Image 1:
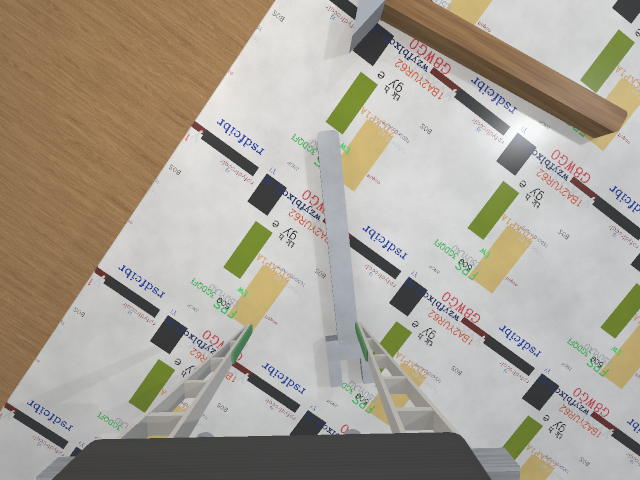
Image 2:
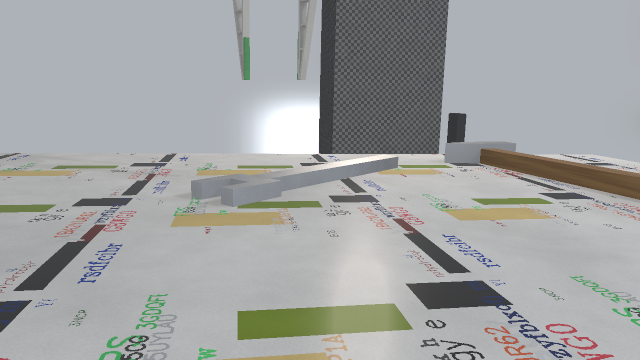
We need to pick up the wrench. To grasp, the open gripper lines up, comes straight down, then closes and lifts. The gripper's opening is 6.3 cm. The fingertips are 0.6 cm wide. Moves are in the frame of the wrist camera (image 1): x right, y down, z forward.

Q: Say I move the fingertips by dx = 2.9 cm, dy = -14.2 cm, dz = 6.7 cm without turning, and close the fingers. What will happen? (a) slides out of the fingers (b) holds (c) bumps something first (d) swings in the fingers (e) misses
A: d

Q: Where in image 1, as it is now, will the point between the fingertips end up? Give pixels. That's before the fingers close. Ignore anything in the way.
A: (341, 139)
